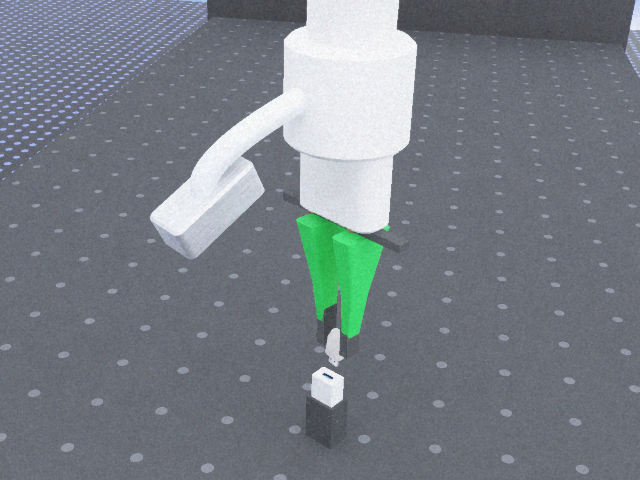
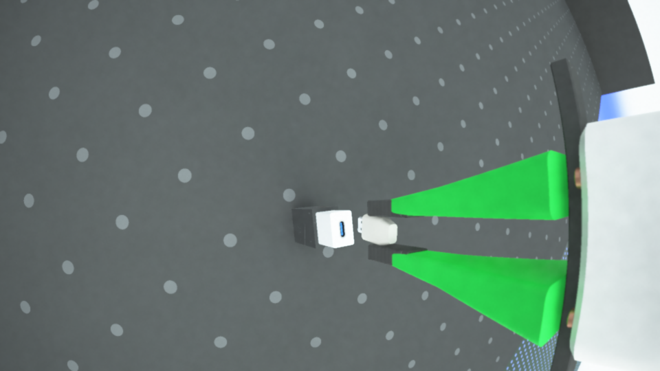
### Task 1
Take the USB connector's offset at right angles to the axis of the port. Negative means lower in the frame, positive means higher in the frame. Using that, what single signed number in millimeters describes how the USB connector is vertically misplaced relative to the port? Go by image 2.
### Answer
+3.5 mm
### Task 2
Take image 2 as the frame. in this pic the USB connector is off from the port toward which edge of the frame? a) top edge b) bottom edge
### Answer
a
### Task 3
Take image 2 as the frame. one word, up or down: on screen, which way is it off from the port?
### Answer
up
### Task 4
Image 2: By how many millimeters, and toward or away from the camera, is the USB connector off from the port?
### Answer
6.9 mm away from the camera.
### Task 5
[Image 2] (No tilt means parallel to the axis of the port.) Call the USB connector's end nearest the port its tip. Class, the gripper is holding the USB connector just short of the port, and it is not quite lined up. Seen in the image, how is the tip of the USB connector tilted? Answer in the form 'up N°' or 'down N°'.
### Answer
up 6°
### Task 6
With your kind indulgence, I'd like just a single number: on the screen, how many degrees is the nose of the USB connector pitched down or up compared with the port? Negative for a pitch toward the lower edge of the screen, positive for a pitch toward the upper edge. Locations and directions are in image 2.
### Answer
+6°
